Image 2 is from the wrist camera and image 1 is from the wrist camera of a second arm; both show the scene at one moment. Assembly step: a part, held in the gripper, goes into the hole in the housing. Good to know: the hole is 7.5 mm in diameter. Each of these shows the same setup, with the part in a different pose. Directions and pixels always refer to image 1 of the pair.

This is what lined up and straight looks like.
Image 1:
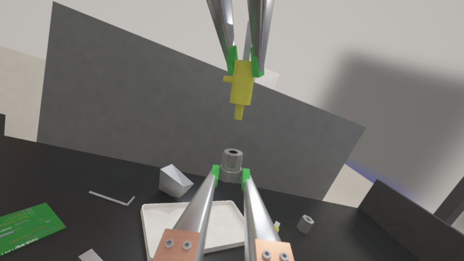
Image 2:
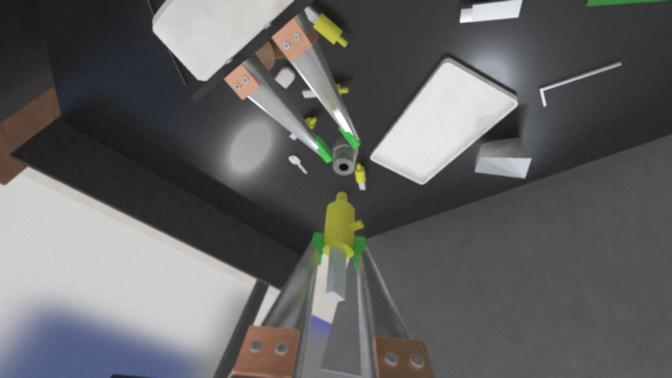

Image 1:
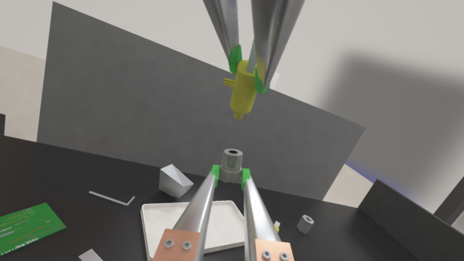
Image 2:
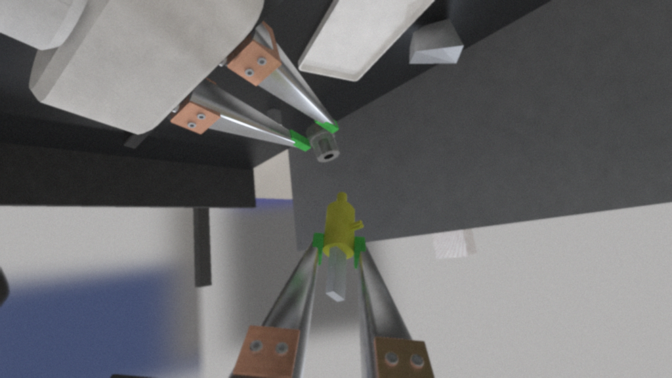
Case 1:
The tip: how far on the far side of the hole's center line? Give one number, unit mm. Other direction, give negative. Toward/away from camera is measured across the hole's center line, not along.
-2.6
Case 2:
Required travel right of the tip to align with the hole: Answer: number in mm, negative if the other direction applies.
0.1
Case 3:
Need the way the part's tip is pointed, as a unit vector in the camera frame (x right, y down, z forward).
[-0.15, 0.63, 0.76]
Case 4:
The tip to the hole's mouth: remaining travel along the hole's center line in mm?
30.7 mm

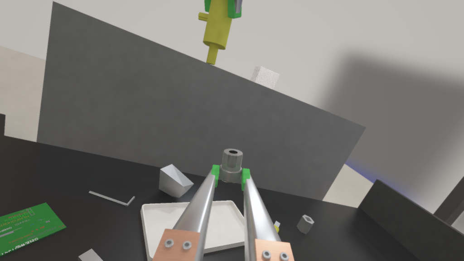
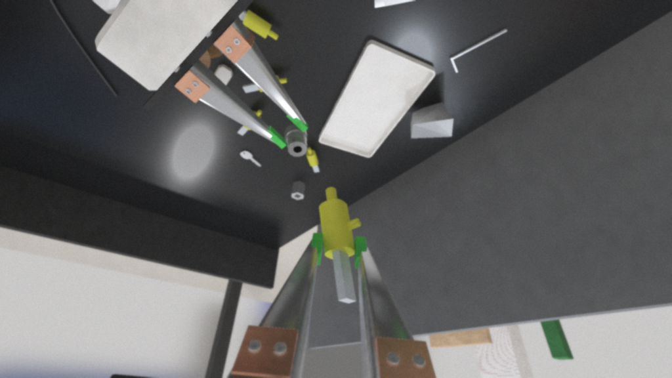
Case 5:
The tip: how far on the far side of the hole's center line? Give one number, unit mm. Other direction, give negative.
-3.5
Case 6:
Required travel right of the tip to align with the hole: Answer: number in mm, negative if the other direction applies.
25.7
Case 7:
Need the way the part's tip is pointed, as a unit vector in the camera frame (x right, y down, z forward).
[-0.24, 0.96, 0.17]
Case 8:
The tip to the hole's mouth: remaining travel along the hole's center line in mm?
67.4 mm

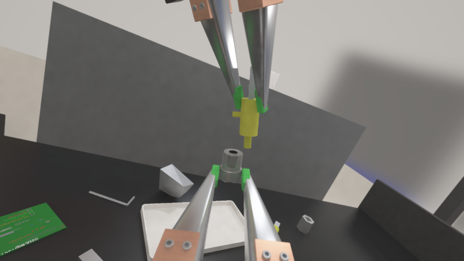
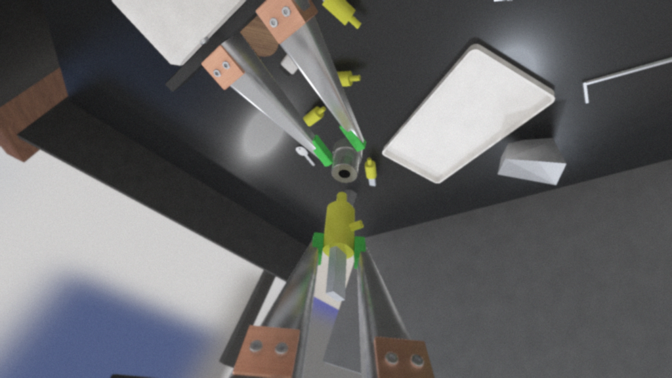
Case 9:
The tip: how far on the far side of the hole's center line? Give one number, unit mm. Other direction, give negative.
16.2
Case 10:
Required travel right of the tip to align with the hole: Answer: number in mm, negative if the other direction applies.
-11.5
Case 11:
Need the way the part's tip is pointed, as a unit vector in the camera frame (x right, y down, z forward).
[-0.05, 0.97, 0.26]
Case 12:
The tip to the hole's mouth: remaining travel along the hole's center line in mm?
0.4 mm

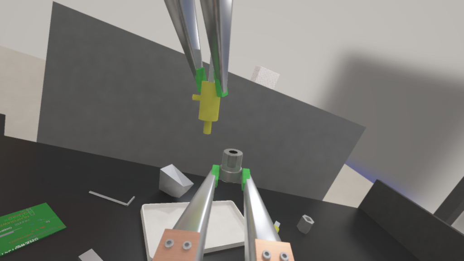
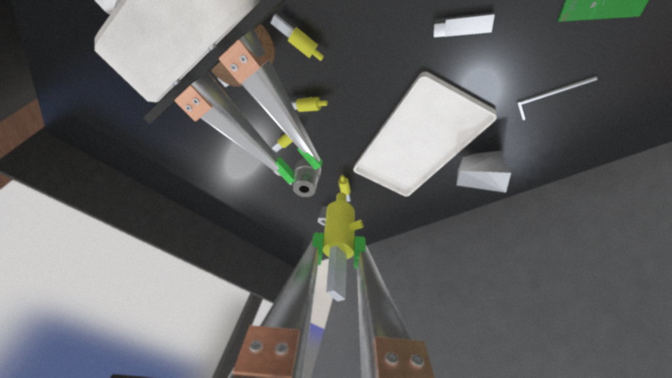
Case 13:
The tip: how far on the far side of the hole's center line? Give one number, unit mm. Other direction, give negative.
12.8
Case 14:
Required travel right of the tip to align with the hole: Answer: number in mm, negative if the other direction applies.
24.4
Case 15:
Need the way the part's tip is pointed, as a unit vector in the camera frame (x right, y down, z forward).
[-0.13, 0.96, 0.26]
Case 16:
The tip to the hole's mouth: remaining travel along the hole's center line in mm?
9.9 mm
